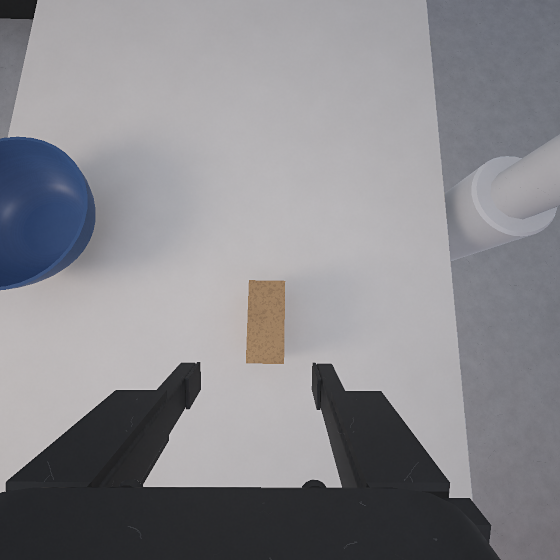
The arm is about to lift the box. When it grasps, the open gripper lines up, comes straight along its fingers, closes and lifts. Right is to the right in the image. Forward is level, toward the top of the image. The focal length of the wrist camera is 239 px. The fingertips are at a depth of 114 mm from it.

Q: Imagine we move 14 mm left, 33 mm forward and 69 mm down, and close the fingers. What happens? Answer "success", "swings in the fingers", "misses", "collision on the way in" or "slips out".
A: misses

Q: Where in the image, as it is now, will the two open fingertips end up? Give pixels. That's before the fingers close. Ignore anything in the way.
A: (214, 310) and (281, 310)
